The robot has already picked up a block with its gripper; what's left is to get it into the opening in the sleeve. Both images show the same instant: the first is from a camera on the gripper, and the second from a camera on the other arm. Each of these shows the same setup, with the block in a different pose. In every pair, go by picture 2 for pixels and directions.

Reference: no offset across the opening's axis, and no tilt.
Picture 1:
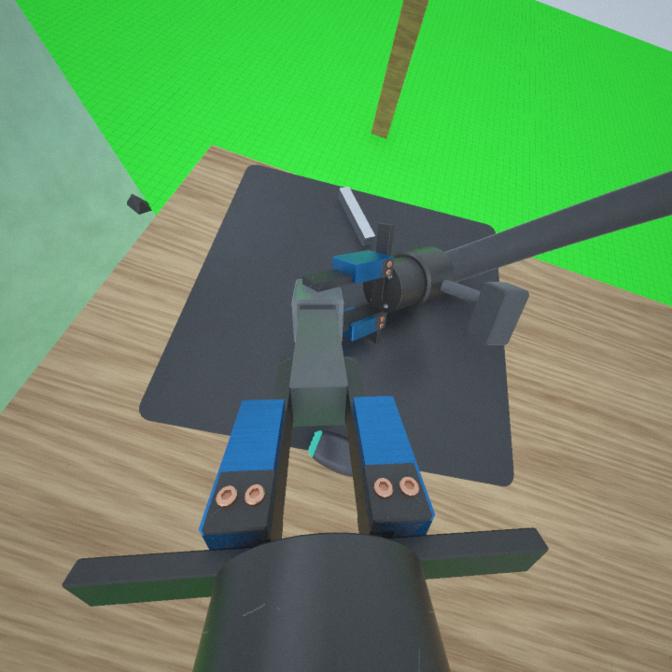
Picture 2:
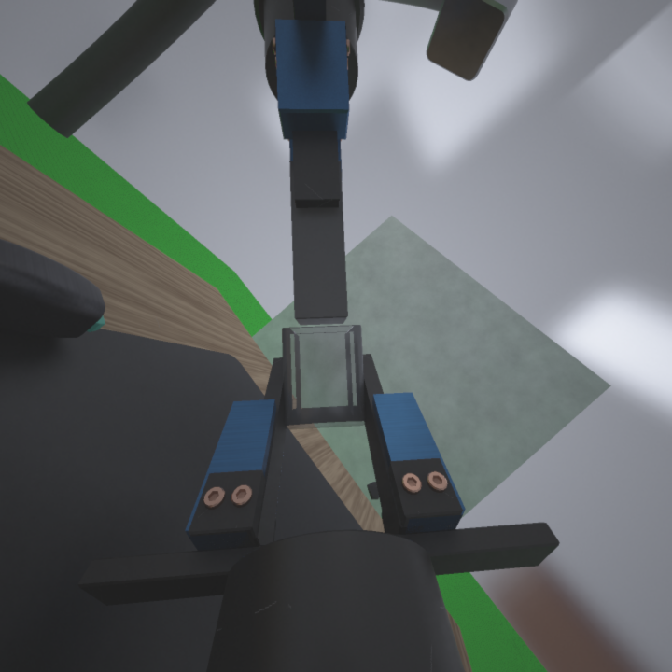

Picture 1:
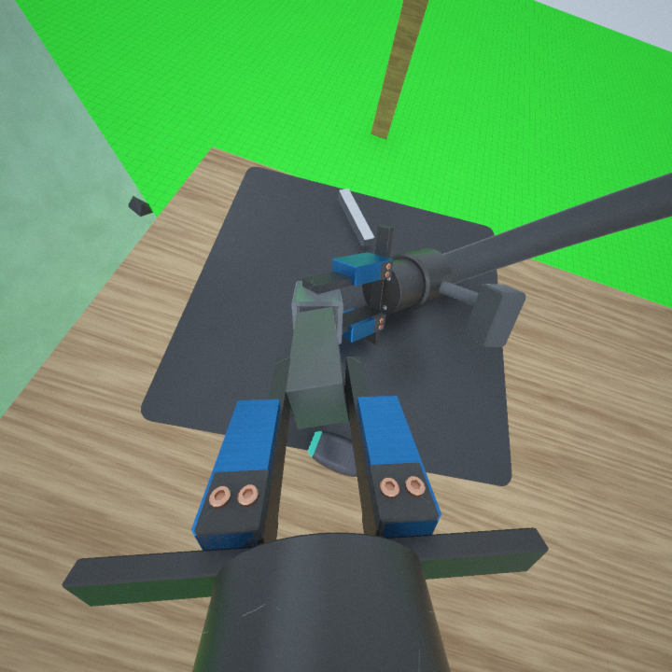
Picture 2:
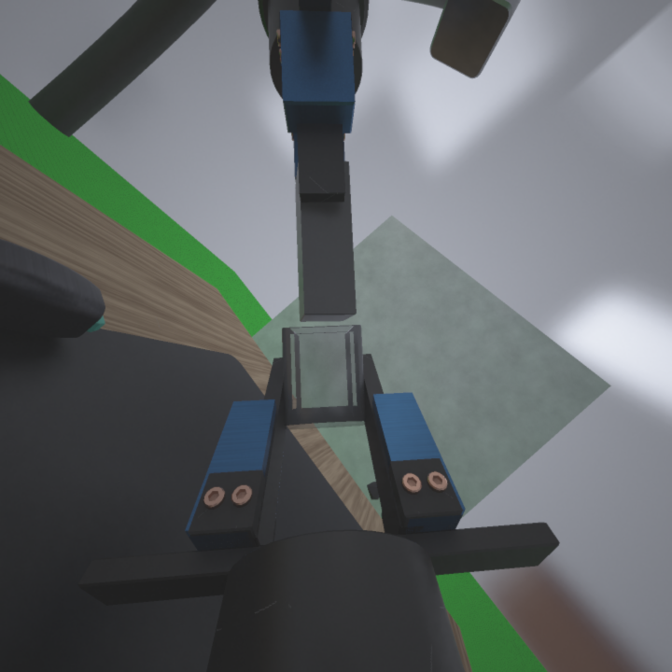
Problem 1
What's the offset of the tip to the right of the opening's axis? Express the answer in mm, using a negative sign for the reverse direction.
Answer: 2.7
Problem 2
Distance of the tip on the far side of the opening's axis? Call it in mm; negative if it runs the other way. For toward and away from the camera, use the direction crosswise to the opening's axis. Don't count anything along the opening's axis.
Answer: 0.1
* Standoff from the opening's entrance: 6.8 mm

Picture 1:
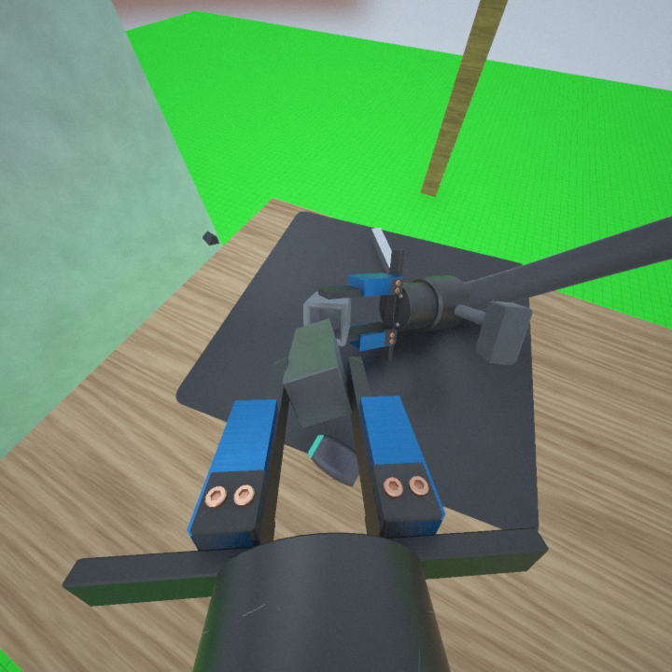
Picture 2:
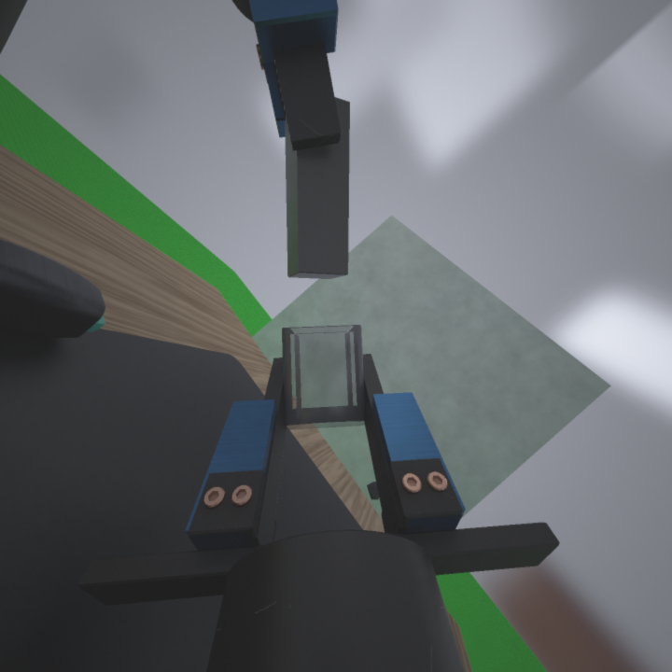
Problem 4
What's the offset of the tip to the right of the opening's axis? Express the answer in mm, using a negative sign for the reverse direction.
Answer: -2.0
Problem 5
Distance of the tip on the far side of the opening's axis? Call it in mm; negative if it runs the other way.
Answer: 0.1
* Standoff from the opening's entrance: 32.2 mm

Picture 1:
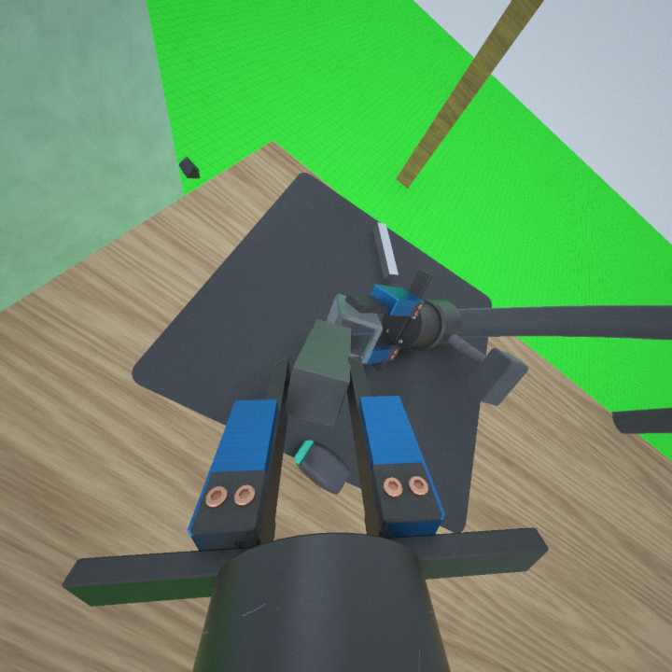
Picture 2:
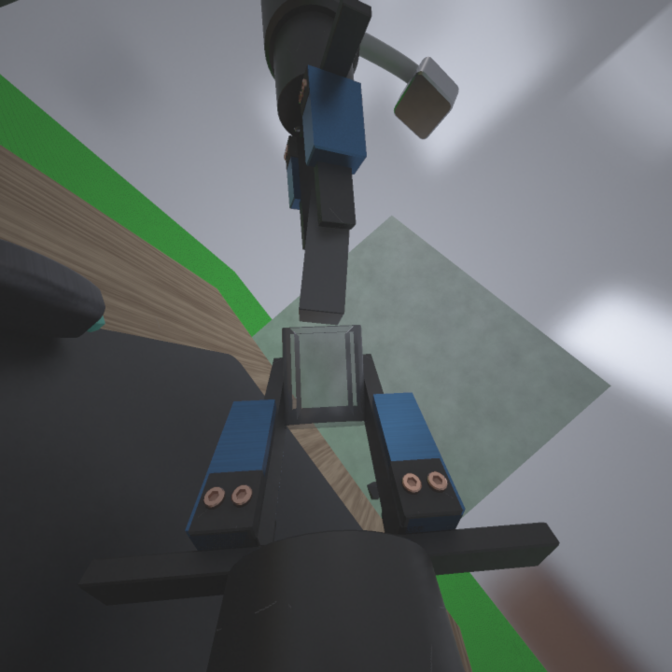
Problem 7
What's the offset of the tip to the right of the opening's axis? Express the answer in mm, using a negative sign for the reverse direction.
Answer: -0.9
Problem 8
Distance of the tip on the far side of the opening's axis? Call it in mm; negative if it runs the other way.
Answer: 21.7
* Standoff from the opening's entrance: 10.2 mm

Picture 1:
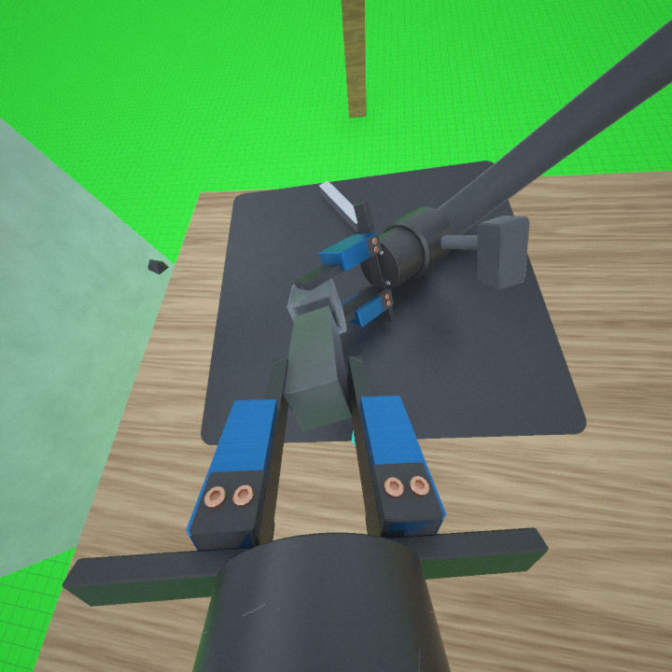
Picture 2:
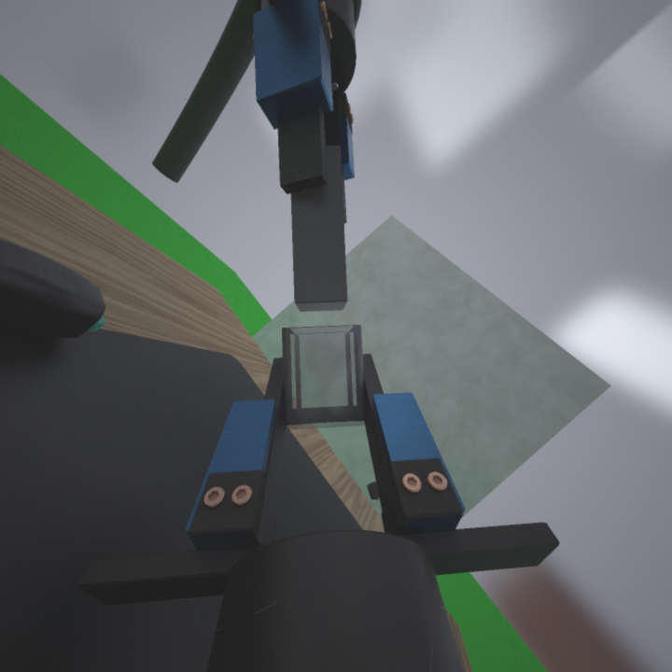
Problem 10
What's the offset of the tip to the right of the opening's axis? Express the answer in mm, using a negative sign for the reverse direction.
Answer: 0.2
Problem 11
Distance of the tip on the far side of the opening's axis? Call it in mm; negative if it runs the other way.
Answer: 0.0
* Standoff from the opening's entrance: 13.6 mm
